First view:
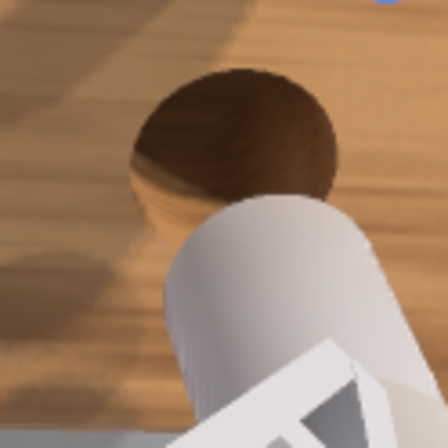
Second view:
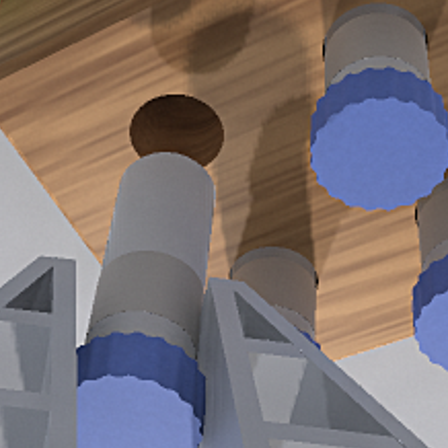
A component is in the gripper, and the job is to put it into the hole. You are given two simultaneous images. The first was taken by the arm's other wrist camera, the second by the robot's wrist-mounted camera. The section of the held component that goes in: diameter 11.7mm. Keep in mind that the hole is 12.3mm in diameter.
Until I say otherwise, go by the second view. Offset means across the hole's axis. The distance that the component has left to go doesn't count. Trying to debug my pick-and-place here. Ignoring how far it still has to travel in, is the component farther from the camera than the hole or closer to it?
Closer
